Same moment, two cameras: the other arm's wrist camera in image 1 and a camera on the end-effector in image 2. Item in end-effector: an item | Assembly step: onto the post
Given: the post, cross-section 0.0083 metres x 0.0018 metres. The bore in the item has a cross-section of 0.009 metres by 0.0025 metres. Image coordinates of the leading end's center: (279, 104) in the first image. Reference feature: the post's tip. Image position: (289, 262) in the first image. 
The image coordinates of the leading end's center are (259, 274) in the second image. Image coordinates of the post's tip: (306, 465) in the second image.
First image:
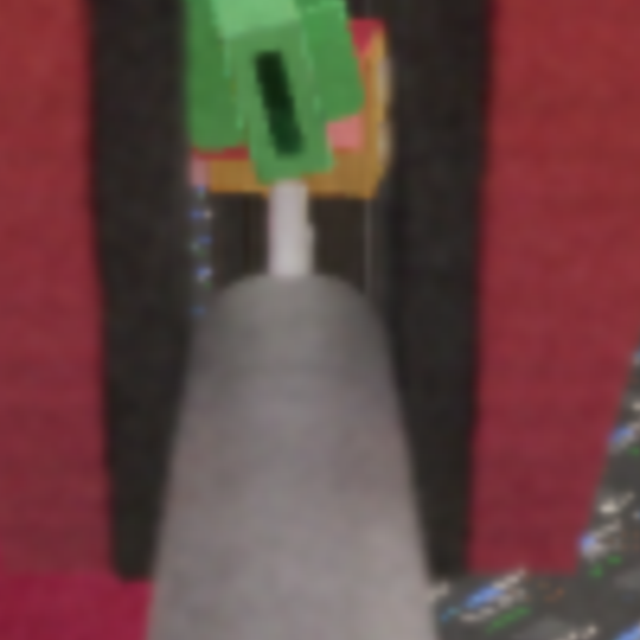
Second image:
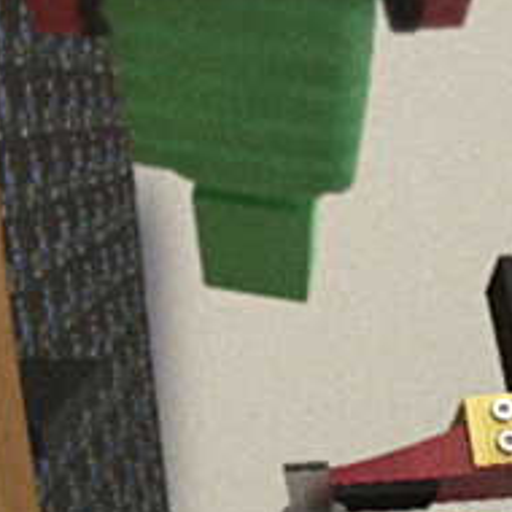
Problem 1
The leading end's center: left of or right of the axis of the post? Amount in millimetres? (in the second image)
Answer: 2.4 mm left
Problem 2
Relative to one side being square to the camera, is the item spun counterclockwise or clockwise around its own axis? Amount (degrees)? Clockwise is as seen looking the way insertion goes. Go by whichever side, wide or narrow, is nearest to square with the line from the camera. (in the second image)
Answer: 13.5 degrees clockwise
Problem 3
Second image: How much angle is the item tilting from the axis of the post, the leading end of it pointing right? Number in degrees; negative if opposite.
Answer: -4.0
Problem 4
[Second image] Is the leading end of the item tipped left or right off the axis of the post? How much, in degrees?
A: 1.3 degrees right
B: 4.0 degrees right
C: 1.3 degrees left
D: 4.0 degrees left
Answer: D
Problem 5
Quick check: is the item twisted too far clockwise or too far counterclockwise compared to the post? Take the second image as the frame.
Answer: clockwise
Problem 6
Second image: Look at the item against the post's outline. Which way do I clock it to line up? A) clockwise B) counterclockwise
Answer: B
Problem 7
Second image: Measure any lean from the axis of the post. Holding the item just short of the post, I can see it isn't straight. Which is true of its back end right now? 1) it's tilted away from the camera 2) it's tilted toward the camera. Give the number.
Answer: 2
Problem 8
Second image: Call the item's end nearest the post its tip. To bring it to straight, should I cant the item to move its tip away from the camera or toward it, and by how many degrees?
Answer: Tip toward the camera, 4.8°
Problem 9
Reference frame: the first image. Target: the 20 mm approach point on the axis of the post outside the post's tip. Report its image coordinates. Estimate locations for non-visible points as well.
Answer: (288, 181)
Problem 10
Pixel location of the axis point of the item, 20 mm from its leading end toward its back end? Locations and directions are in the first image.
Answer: (262, 50)
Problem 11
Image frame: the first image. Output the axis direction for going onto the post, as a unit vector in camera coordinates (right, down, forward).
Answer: [-0.01, 0.39, -0.92]
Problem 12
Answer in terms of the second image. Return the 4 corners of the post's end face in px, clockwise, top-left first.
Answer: (284, 463), (327, 460), (328, 466), (284, 469)
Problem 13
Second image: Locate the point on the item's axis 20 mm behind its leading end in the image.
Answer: (256, 173)
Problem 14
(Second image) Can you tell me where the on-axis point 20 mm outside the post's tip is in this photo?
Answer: (299, 417)
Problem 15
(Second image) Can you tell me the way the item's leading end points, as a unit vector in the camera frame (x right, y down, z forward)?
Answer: [0.04, 0.73, 0.68]
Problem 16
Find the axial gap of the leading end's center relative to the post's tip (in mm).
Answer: 61.3
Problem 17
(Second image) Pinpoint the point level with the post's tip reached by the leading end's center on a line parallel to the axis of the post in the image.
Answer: (293, 469)
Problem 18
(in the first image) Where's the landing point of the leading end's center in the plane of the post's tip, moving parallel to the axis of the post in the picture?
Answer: (274, 306)
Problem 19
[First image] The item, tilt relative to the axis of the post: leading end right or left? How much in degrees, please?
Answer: 4.4 degrees right
